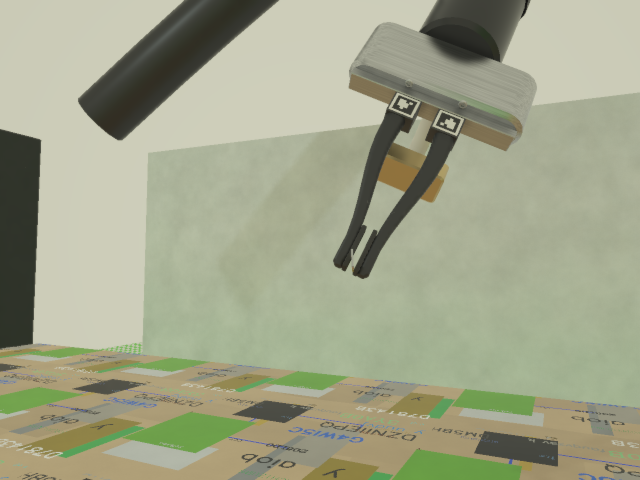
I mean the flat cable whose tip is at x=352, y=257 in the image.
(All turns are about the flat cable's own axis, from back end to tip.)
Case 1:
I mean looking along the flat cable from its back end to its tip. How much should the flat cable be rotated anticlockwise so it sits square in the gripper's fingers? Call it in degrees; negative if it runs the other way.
+27.4
